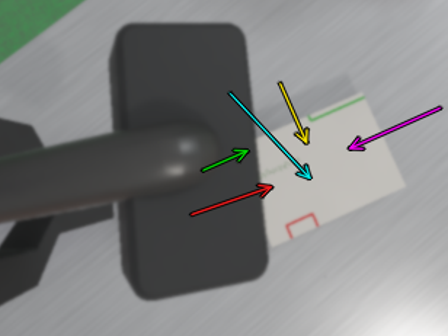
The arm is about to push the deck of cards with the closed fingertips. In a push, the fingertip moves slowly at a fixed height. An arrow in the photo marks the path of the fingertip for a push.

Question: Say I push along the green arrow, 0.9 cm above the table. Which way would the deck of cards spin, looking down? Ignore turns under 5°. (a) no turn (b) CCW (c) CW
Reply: c

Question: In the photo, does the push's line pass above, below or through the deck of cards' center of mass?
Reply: Above it

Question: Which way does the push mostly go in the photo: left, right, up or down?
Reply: right
